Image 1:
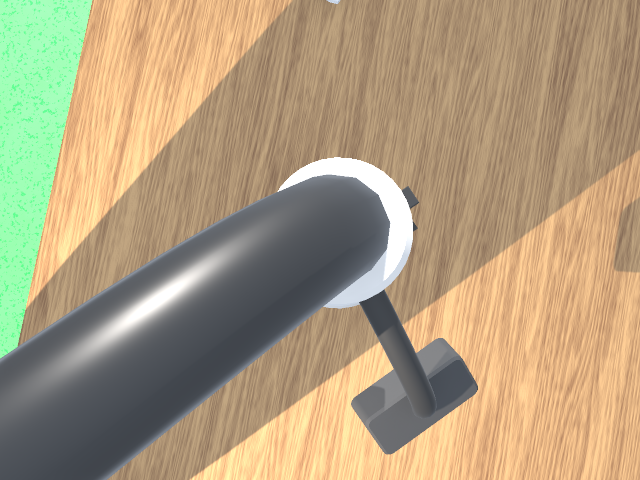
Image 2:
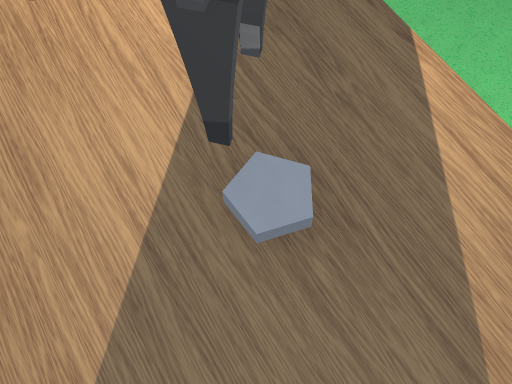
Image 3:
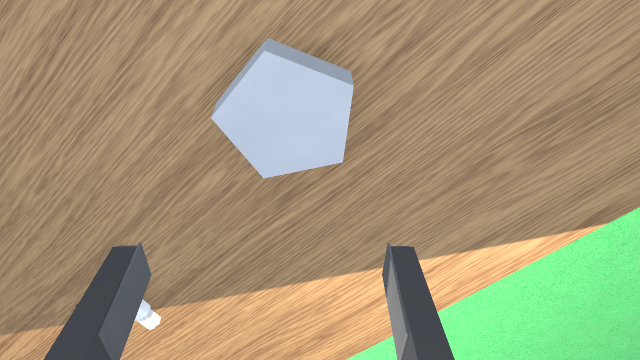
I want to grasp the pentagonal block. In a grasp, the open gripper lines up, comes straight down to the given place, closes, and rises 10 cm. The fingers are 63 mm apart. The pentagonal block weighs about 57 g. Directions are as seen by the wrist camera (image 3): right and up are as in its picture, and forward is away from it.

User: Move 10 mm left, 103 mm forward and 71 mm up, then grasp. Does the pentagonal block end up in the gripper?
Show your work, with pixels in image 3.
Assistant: Open fingertips: (210, 79) and (335, 81)
Their height above the table: 6 mm
Way in: a finger hits the pentagonal block at (335, 102).
Answer: No

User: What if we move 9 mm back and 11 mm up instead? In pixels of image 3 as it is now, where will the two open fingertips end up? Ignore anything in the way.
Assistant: (132, 219) and (389, 220)

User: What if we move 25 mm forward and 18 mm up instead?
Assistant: (179, 188) and (372, 189)
